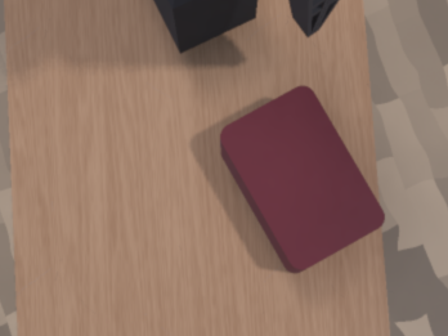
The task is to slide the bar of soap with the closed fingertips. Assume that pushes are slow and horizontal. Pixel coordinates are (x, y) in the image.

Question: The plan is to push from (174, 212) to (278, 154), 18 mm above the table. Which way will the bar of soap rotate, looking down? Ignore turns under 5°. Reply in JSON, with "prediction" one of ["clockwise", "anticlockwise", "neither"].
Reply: {"prediction": "clockwise"}
